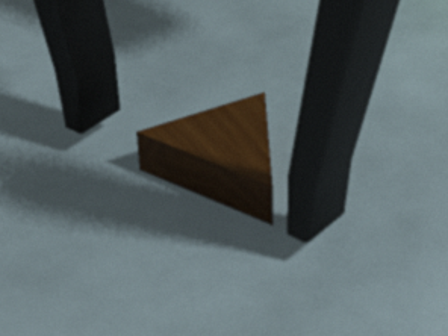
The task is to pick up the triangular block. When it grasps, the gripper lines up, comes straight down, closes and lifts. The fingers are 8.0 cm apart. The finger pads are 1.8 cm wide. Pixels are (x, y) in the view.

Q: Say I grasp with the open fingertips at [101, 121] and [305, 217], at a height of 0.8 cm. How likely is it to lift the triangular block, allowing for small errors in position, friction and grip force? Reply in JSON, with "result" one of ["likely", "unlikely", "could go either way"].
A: {"result": "likely"}
